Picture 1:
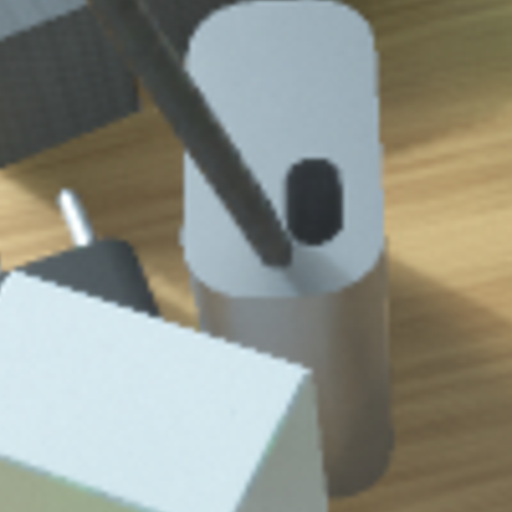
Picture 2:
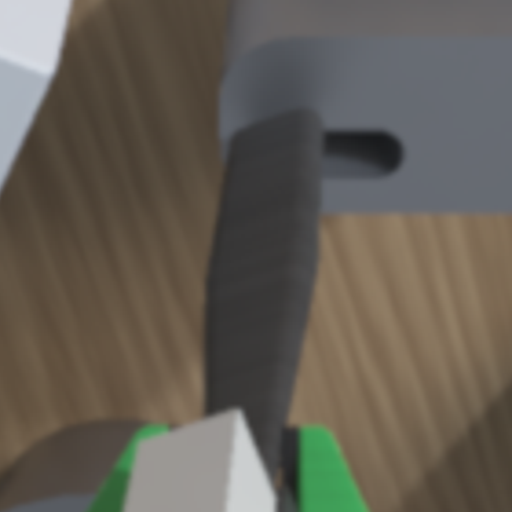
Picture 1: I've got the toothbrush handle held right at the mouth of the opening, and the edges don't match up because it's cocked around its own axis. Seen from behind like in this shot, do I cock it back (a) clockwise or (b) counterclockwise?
a

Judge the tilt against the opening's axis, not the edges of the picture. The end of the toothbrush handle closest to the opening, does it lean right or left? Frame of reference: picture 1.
It leans right.

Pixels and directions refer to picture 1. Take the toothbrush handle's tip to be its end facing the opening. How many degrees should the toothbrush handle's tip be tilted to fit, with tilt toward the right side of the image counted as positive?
-17°

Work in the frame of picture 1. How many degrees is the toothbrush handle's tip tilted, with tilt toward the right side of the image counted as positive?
17°

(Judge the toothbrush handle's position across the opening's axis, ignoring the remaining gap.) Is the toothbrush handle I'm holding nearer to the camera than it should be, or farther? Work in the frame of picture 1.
It's nearer than it should be.

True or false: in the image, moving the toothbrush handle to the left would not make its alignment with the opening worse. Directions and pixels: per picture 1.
False

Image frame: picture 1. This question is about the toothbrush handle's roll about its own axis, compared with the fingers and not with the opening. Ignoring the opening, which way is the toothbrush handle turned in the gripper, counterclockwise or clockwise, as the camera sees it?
It's turned counterclockwise in the gripper.
